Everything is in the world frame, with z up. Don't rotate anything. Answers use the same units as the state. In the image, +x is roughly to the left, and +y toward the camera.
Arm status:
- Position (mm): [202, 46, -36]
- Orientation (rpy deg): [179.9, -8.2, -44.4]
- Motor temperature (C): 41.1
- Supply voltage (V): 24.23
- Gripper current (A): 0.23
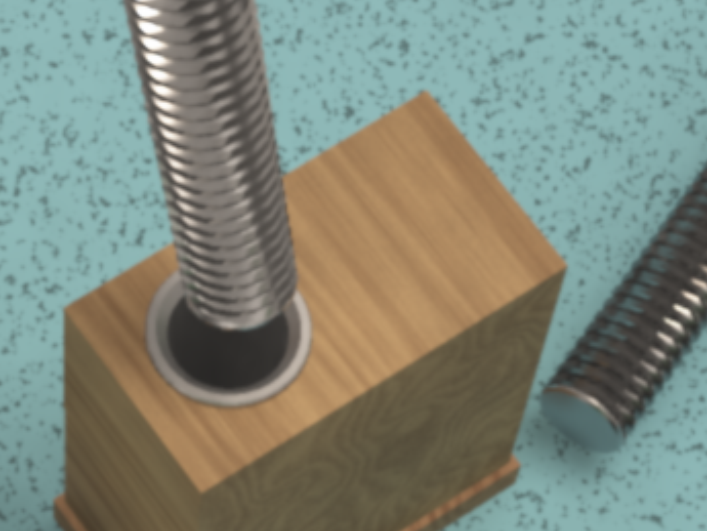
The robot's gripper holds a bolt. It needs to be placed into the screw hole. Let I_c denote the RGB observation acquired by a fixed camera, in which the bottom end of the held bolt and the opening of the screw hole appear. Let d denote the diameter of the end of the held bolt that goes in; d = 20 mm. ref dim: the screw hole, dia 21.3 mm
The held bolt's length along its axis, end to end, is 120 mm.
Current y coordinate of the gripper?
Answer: 46
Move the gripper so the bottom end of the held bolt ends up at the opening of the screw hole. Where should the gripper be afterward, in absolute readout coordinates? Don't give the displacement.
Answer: [203, 47, -50]
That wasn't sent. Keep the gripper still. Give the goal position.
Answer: [202, 46, -36]
